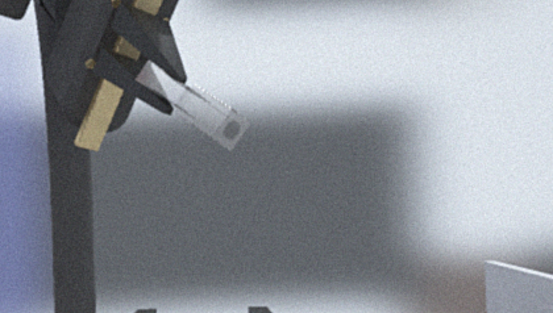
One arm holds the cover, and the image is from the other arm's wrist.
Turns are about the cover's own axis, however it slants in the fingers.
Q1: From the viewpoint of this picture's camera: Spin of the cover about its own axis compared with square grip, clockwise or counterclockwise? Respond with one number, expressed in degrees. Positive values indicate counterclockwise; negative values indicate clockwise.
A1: -16
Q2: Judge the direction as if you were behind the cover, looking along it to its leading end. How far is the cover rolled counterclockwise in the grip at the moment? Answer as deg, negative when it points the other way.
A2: 16
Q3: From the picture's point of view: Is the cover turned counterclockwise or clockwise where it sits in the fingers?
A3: Clockwise
